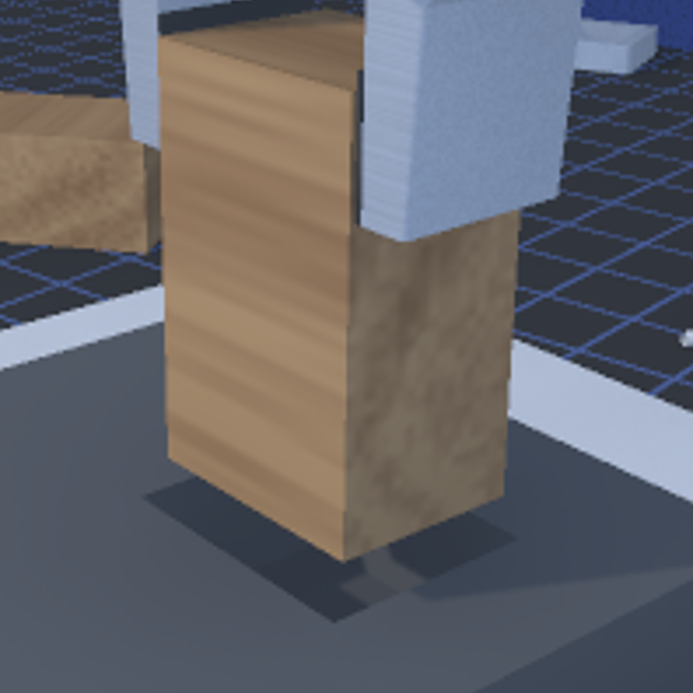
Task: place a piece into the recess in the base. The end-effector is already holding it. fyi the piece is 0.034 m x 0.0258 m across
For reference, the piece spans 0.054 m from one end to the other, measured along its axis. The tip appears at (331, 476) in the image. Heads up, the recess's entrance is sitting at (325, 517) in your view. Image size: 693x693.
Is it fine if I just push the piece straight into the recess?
Yes. It's lined up and straight, so slide it straight in.
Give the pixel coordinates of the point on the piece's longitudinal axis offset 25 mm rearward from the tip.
(334, 288)
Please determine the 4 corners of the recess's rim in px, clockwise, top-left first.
(140, 496), (318, 431), (519, 538), (333, 623)
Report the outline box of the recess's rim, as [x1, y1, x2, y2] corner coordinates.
[140, 431, 519, 623]
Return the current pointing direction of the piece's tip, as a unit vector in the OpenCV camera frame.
[0.01, 0.93, 0.37]
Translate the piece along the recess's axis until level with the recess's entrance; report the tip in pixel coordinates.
(330, 520)
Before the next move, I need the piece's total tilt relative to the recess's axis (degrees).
1
